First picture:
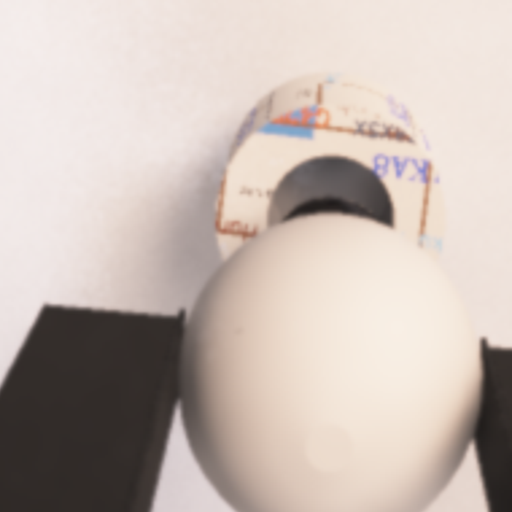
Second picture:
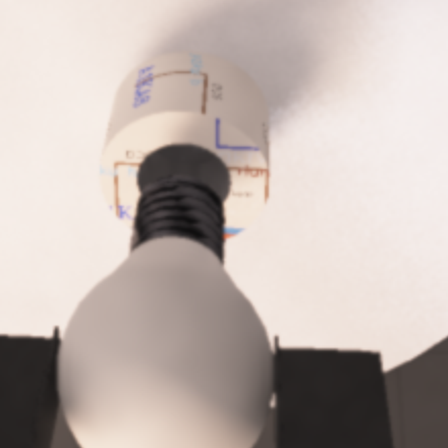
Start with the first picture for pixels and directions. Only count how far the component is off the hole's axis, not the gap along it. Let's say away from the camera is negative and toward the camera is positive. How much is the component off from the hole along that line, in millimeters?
-1.3 mm
